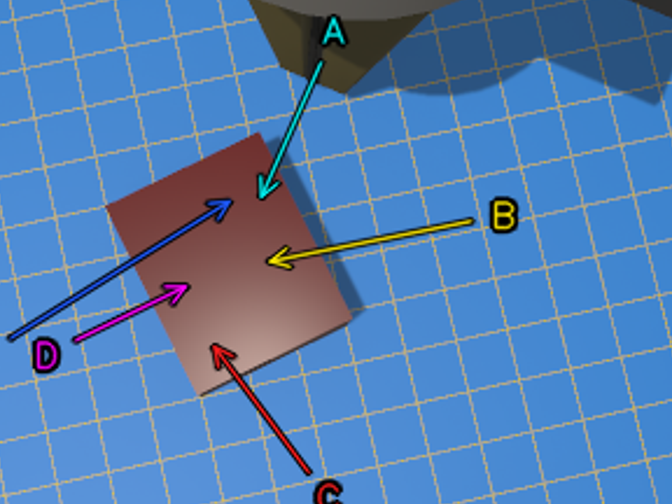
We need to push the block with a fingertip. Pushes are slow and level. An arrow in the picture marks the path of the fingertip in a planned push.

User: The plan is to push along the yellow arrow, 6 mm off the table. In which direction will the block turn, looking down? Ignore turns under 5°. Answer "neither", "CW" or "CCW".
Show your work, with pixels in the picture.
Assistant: The push goes from (471, 221) to (270, 261).
In the picture, it goes mostly left.
The center of mass is at (230, 268).
The push's line passes through the center of mass.
Pushing left, through the center of mass, slides it with almost no turn.
Answer: neither
